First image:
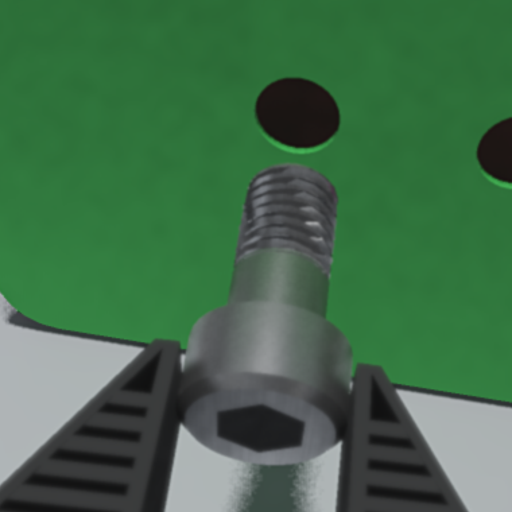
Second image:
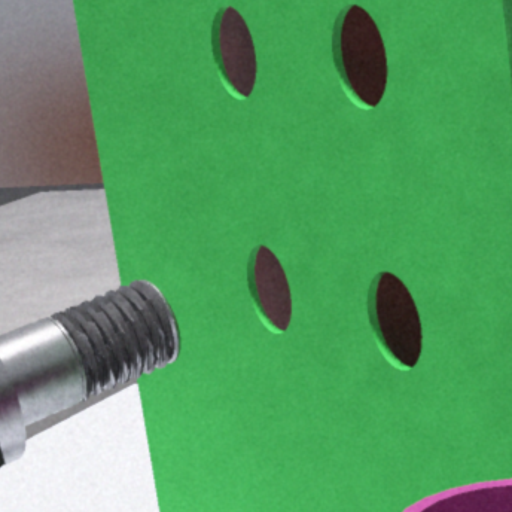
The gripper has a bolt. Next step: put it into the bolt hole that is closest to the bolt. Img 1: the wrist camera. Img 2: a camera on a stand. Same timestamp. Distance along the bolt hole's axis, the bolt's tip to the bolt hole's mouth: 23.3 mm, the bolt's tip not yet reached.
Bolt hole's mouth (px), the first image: [297, 116]
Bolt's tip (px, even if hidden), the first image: [292, 195]
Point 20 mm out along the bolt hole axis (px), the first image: [281, 181]
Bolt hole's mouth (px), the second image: [268, 289]
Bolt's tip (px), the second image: [158, 320]
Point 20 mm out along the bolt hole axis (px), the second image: [169, 314]
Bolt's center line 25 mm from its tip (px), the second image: [30, 373]
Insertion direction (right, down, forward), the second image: [0.84, -0.24, 0.49]
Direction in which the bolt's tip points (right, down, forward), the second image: [0.79, -0.36, 0.49]
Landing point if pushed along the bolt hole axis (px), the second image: [275, 290]
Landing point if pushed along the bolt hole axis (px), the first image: [309, 118]
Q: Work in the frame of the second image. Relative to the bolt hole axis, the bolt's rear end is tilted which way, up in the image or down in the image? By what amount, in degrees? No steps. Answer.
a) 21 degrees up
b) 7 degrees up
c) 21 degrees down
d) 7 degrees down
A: d
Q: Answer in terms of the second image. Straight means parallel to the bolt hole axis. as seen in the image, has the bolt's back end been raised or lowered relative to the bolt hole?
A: it's been lowered.
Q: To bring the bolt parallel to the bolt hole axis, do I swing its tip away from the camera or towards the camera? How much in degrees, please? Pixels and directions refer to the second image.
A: Towards, 1 degree
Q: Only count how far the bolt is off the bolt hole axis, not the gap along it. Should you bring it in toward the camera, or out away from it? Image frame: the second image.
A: Out away from it
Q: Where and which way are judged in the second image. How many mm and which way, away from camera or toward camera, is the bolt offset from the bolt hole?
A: 2.4 mm toward the camera.
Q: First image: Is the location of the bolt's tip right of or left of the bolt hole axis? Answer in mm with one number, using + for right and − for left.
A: 2.4
